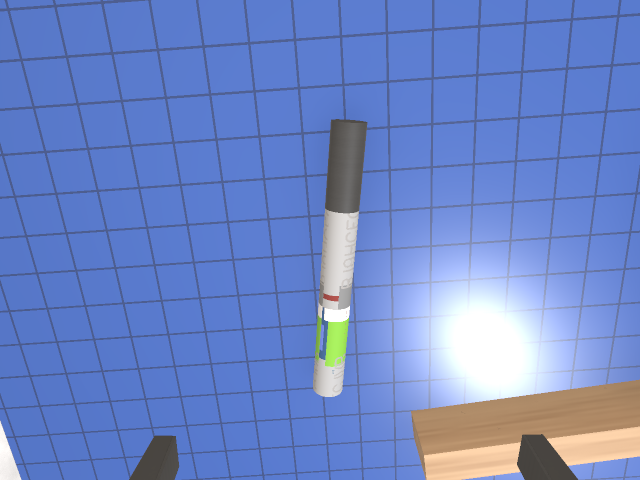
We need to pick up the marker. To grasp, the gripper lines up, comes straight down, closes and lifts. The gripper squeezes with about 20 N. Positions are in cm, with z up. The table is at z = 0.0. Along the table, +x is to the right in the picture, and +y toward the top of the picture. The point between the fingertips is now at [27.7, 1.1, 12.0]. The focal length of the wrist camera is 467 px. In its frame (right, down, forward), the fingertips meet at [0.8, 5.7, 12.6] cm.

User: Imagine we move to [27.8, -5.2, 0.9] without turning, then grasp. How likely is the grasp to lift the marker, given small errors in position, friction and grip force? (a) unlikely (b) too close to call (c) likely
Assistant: b

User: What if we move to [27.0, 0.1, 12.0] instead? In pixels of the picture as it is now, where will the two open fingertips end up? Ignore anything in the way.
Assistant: [156, 479] and [490, 477]
